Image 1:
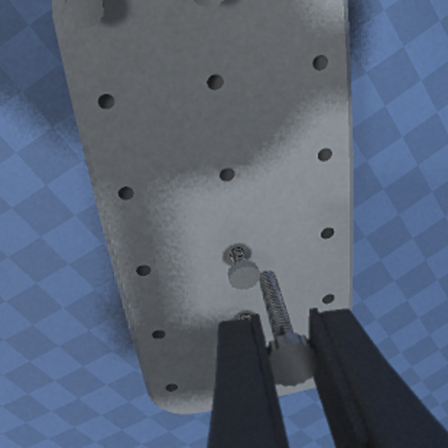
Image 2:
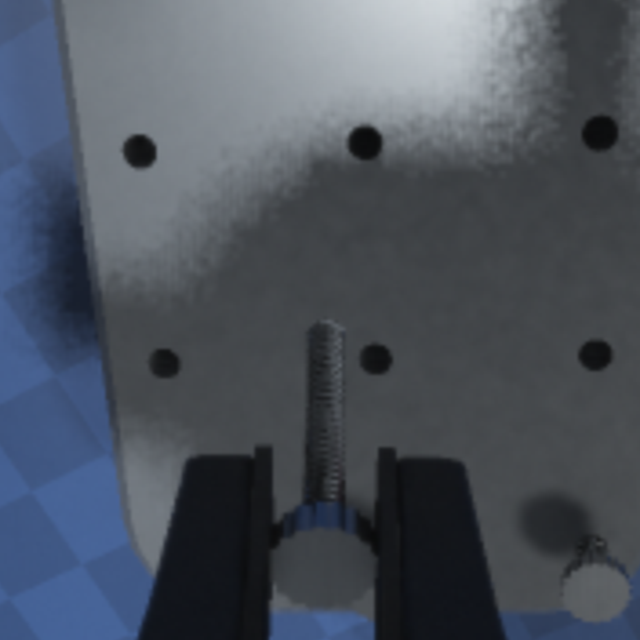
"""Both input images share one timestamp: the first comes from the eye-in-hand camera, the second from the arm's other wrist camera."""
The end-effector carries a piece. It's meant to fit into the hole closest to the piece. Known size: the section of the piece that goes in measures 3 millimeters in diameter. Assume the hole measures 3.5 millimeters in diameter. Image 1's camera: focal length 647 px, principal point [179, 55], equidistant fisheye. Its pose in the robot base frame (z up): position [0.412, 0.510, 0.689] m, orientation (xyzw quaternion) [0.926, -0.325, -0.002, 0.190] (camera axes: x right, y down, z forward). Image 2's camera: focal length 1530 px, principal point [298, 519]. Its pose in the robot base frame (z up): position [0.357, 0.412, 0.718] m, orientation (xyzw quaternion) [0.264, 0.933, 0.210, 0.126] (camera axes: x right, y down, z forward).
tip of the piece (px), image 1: [267, 277]
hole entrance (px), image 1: [227, 174]
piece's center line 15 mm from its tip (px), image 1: [280, 323]
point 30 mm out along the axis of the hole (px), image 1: [257, 258]
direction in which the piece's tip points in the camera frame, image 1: [0.00, -0.13, 0.99]
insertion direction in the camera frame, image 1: [-0.12, -0.35, 0.93]
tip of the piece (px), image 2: [326, 333]
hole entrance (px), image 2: [365, 142]
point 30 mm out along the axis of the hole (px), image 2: [333, 232]
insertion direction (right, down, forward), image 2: [0.12, -0.46, 0.88]
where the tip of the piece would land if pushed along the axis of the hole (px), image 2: [370, 190]
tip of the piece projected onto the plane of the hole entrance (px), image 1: [223, 156]
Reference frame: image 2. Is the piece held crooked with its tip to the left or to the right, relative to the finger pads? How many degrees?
0°
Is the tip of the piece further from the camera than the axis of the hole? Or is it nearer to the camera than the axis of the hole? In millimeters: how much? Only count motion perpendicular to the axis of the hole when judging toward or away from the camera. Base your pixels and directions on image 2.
4.3 mm further
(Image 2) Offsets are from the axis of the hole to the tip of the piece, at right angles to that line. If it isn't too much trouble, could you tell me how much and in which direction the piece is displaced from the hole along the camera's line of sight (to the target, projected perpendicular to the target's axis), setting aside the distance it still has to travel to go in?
4.3 mm away from the camera
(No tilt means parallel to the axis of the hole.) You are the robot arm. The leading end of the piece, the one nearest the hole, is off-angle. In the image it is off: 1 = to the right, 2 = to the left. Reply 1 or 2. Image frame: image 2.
2
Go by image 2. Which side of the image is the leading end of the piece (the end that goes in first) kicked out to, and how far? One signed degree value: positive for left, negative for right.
9°
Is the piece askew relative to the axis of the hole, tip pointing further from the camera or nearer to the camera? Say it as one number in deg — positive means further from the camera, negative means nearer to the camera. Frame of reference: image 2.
-12
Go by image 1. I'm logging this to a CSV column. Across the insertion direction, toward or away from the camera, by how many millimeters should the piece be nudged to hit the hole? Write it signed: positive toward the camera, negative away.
-4.7
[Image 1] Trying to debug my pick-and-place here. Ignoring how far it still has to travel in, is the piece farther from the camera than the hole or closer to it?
Closer
